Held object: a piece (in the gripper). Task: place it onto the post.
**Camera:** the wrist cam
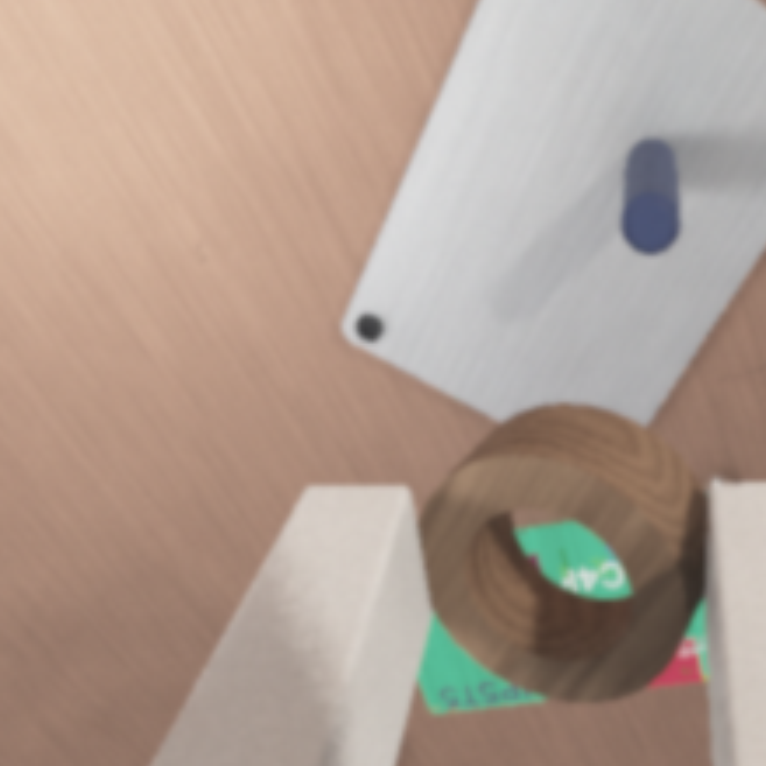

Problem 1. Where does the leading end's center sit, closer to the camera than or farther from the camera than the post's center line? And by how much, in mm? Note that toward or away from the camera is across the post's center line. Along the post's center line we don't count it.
1.2 mm farther
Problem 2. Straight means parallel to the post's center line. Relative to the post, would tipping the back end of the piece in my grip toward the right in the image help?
Yes
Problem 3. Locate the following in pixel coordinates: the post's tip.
(650, 227)
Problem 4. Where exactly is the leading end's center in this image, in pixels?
(588, 528)
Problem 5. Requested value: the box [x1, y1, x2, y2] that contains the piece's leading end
[466, 401, 718, 637]
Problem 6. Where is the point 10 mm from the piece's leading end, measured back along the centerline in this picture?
(547, 587)
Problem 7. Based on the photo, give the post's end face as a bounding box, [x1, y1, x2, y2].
[630, 205, 671, 248]
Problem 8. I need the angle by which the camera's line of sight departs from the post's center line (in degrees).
16
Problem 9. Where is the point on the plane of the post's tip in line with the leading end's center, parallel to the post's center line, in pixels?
(616, 233)
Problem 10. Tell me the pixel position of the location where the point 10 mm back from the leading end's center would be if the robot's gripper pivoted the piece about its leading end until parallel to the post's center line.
(582, 591)
